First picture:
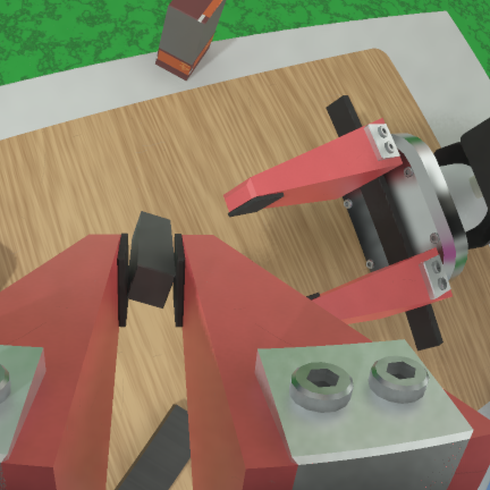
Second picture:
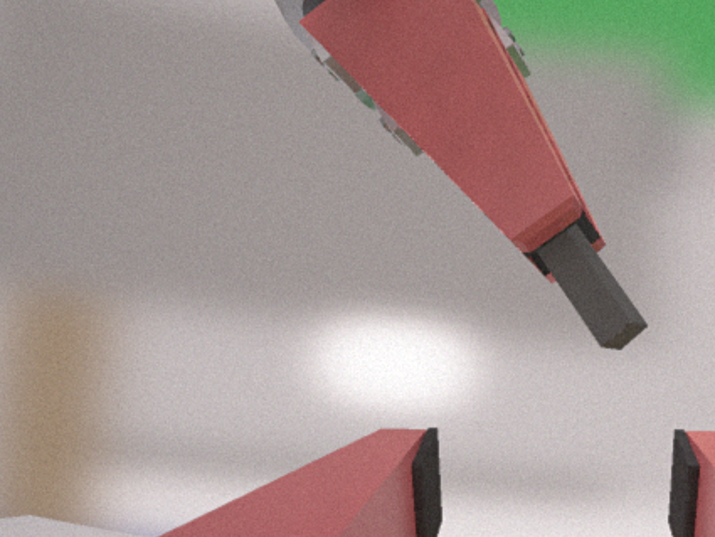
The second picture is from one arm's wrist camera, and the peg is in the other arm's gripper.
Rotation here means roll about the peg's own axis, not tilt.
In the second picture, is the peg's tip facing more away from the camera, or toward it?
Toward
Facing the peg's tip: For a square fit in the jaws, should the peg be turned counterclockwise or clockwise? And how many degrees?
17.6° clockwise
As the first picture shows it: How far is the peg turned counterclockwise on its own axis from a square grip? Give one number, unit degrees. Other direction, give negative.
-17.6
